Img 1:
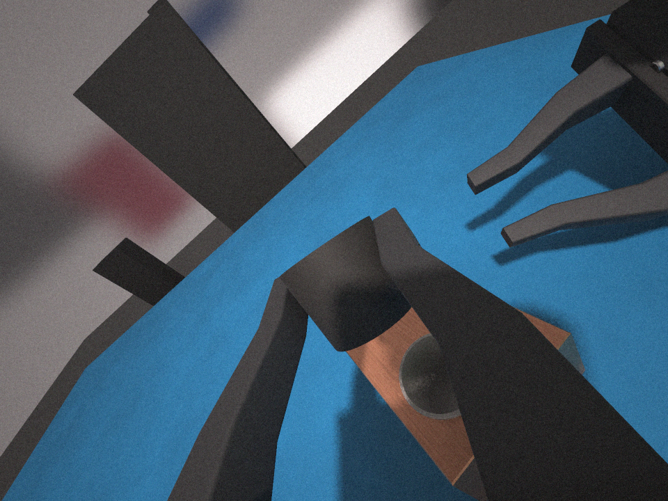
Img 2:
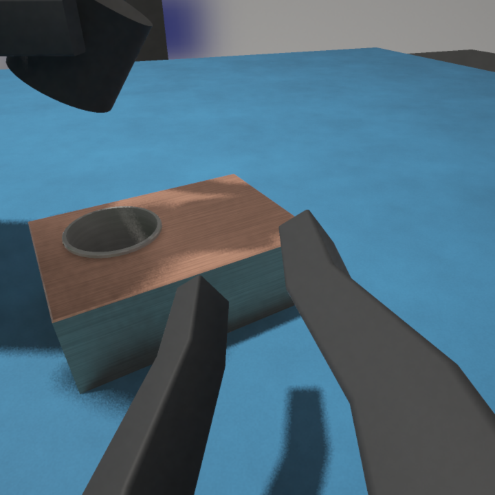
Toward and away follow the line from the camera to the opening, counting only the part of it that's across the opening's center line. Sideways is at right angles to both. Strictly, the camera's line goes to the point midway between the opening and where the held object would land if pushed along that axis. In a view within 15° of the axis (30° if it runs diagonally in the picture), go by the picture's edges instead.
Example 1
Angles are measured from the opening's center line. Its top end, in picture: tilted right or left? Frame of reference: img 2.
right
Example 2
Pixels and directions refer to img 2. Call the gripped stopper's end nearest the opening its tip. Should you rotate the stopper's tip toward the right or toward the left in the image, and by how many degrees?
Toward the right, 30°
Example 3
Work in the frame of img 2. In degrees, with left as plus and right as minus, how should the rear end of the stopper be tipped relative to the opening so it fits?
+30°
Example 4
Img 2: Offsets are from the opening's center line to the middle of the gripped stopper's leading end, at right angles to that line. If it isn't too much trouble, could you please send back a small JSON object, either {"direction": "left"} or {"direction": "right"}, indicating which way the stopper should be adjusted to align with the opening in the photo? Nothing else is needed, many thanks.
{"direction": "right"}
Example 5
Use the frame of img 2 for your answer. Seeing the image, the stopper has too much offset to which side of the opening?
The left
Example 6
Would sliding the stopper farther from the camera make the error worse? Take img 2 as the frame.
Yes
